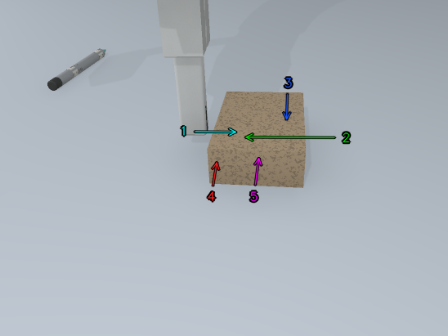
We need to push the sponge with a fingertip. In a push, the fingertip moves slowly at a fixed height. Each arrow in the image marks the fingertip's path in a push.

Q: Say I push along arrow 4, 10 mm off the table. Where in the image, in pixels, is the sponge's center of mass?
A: (260, 134)

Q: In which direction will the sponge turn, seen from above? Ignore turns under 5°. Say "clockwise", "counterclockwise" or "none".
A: clockwise
